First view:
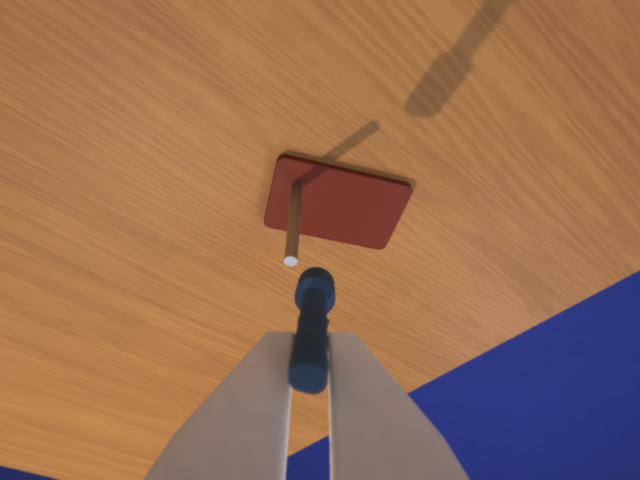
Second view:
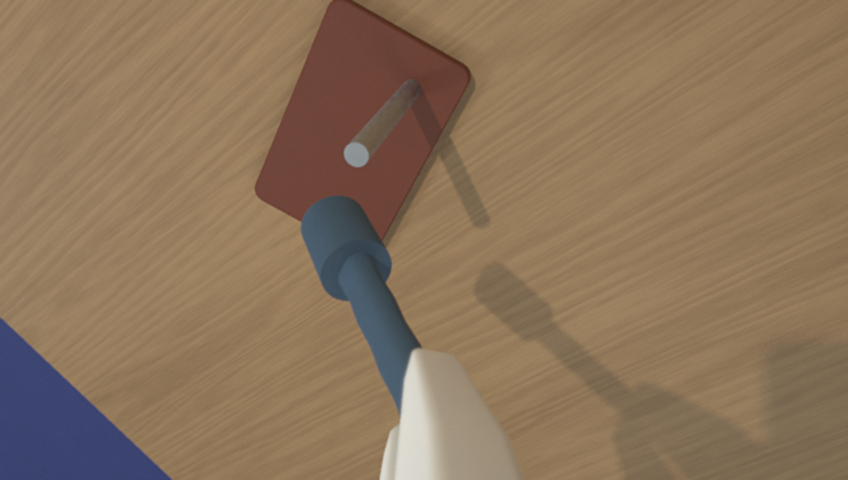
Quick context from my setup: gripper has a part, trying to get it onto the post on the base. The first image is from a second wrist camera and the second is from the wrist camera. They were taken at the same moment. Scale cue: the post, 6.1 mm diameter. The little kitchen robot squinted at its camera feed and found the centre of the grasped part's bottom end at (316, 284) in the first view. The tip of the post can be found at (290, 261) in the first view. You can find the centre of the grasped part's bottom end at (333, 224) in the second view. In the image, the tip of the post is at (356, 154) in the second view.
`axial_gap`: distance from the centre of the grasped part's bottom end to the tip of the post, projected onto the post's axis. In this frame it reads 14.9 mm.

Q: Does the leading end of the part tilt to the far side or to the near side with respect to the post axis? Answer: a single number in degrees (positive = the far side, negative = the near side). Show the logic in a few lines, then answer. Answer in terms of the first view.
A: If it were straight, the part would be seen about 47° from end-on
It's seen about 14° from end-on
Its tail end leans 47 - 14 = 33° to the near side, so its leading end points to the far side
Answer: 33

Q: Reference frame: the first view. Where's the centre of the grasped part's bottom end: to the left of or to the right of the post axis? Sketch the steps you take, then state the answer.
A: Leading end at (316, 284), post at (290, 261)
Gap along the axis ≈ 14.9 mm
Pushed straight on, it lands at (316, 259)
Its miss has a component of 25.7 px right
Scale that way ≈ 2.28 px/mm
Offset = 25.7 / 2.28 = 11.3 mm
Answer: right

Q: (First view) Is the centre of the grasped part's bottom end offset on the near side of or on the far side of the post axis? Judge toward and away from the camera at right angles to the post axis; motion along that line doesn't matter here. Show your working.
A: The first view: leading end at (316, 284), post at (290, 261)
The second view: leading end at (333, 224), post at (356, 154)
Let g be the gap along the axis, d the offset away from the first view's camera, and s the offset to the right in the first view
s ≈ 11.3 mm
In the first view it looks 8.6 mm out along the axis: 0.69 g + 0.73 d - 0.03 s = 8.6
In the second view it looks 6.1 mm across the axis (right is positive): -0.92 d + 0.4 s = 6.1
Solving: g = 14.8 mm, d = -1.7 mm
Answer: near side

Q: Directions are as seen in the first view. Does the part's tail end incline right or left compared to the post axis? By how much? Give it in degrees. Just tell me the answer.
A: left, 2°
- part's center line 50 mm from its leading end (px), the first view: (312, 327)
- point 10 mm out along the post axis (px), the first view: (289, 277)
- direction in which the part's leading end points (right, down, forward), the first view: [0.03, -0.14, 0.99]
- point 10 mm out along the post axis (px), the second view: (343, 169)
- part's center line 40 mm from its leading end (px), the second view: (388, 336)
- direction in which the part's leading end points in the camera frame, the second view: [-0.35, -0.52, 0.78]
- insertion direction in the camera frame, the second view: [0.20, -0.45, 0.87]
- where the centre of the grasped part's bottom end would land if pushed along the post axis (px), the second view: (352, 198)
